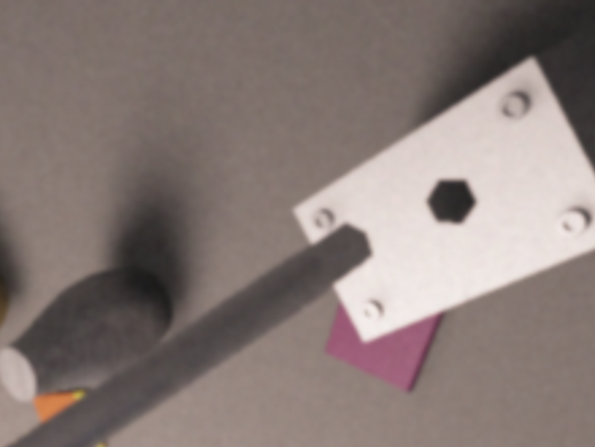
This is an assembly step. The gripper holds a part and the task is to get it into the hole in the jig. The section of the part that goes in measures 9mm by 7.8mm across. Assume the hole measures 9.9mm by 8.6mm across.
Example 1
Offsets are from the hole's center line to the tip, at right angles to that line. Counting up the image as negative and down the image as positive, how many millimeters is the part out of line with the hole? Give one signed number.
-2.3 mm

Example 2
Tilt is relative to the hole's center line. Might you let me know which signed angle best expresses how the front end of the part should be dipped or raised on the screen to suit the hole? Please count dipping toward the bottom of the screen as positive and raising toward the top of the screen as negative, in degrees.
+3°

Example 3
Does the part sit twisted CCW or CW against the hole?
It sits twisted 19° CW.

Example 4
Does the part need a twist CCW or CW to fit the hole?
It needs a 19° twist CCW.

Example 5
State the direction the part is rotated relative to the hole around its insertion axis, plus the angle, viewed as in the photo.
clockwise, 19°

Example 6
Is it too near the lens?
Yes

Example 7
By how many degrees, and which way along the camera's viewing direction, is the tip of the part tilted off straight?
13° toward the camera

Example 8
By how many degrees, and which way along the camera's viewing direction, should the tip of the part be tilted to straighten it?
13° away from the camera

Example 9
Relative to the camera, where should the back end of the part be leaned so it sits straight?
Toward the camera
